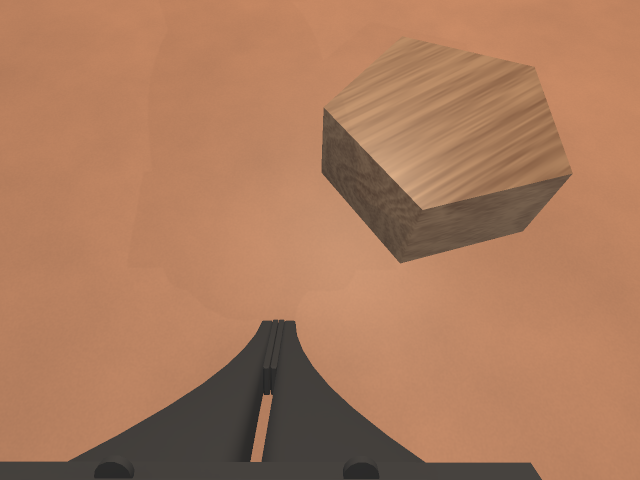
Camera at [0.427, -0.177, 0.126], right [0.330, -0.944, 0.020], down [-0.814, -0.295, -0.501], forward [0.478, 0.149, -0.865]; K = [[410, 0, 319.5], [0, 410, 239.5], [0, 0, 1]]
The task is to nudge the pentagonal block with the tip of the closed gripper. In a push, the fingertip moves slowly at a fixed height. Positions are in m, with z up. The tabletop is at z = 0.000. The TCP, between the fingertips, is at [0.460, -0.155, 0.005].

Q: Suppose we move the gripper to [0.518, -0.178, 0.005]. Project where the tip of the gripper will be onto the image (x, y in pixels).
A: [399, 203]

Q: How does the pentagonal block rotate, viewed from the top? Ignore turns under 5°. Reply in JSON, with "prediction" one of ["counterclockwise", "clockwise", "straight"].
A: {"prediction": "straight"}

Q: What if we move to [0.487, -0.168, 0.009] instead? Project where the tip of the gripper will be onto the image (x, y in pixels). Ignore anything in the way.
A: [348, 263]

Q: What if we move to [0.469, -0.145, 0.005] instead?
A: [259, 295]

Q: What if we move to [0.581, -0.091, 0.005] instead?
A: [250, 47]

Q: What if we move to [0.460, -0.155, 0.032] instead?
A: [271, 296]
